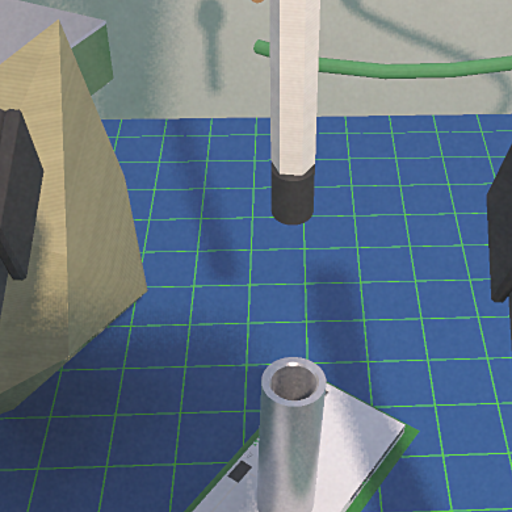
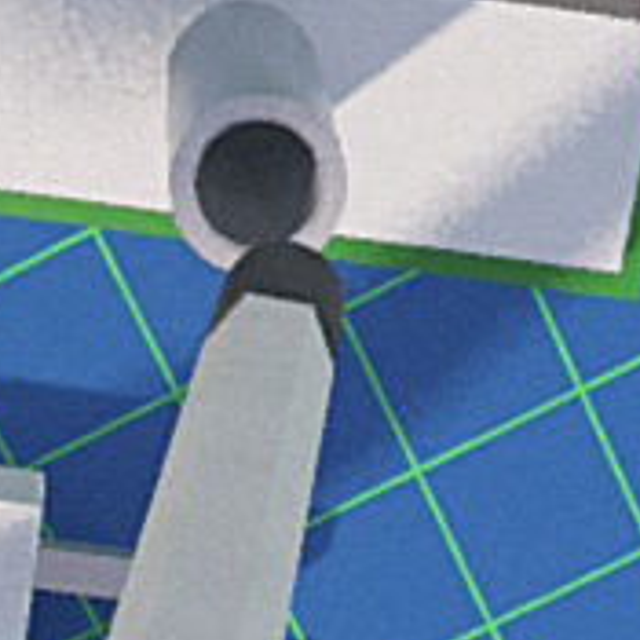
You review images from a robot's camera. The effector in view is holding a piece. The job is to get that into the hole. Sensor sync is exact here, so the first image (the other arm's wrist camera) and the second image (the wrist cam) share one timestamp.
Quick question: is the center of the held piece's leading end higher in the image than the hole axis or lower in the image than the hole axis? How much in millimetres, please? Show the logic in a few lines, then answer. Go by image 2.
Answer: Leading end at (283, 297), hole at (258, 185)
Gap along the axis ≈ 41.9 mm
Pushed straight in, it lands at (260, 148)
Its miss has a component of 37.3 px toward the top of the picture
Scale that way ≈ 14.17 px/mm
Offset = 37.3 / 14.17 = 2.6 mm
Answer: Higher, 2.6 mm

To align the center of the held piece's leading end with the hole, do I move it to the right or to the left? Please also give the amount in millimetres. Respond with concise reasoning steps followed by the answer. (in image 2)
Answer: Leading end at (283, 297), hole at (258, 185)
Gap along the axis ≈ 41.9 mm
Pushed straight in, it lands at (260, 148)
Its miss has a component of 1.5 px to the right
Scale that way ≈ 13.99 px/mm
Offset = 1.5 / 13.99 = 0.1 mm
Answer: Left, 0.1 mm

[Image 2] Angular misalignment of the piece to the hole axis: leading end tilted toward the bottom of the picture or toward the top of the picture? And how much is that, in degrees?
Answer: 0°
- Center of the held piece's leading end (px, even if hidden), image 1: (292, 214)
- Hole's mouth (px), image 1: (294, 381)
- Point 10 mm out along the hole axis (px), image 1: (296, 346)
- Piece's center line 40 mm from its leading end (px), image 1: (294, 22)
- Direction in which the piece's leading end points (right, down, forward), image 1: [-0.05, 0.72, 0.69]
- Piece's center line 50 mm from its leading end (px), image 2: (209, 587)
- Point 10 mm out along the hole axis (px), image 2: (262, 217)
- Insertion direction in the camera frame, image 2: [0.00, -0.45, 0.89]
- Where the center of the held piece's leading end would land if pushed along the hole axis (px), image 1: (282, 376)

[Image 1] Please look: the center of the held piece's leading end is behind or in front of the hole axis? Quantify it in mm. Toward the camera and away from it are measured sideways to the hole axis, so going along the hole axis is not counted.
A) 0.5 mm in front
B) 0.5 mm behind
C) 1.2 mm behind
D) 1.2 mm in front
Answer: C

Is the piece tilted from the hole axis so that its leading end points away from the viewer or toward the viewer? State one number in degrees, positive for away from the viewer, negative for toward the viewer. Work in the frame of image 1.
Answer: 6
